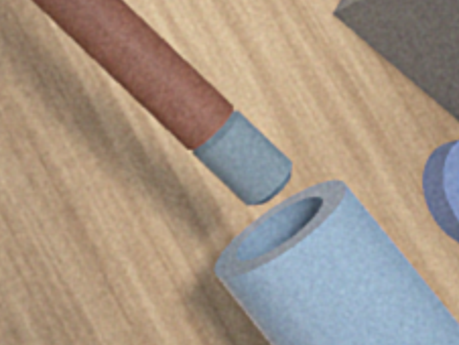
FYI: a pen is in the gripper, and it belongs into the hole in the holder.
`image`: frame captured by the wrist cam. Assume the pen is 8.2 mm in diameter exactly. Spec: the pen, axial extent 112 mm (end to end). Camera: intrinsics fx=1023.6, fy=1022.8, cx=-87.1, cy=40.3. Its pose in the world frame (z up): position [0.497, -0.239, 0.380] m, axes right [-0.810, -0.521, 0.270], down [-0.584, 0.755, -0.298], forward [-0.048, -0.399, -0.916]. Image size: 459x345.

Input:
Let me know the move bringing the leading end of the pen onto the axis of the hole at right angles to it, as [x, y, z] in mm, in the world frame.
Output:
[0.3, 1.0, -3.3]
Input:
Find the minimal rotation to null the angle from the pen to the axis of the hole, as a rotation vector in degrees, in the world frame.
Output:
[0, 0, -9]
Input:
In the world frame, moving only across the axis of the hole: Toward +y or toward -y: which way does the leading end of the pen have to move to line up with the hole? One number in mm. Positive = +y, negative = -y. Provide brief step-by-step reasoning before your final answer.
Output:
Move to the right ≈ -2.7 mm, along [-0.25, -0.80, 0.55]
Move away from the viewer ≈ 2.2 mm, along [-0.17, -0.52, -0.84]
y: -2.7 × -0.8 + 2.2 × -0.52 = 1.0 mm
Final answer: 1.0
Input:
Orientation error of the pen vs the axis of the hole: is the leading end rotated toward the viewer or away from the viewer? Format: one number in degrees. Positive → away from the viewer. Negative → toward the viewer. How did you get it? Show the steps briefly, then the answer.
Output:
If it were straight, the pen would be seen about 76° from end-on
It's seen about 72° from end-on
Its back end leans 76 - 72 = 4° toward the viewer, so its leading end points away from the viewer
Final answer: 4
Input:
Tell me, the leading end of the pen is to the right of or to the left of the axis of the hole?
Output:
right
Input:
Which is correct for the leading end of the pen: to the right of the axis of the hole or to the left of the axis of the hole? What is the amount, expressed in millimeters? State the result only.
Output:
2.7 mm right
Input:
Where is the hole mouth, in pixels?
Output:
(278, 228)
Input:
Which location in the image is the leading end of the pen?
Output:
(273, 187)
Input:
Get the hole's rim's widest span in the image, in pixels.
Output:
103
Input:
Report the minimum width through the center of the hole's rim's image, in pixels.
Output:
29
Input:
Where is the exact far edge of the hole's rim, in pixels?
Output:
(270, 217)
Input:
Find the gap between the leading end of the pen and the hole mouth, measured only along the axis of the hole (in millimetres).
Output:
5.2
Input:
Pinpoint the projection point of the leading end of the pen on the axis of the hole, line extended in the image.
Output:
(253, 196)
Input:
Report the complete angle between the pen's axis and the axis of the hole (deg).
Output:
9
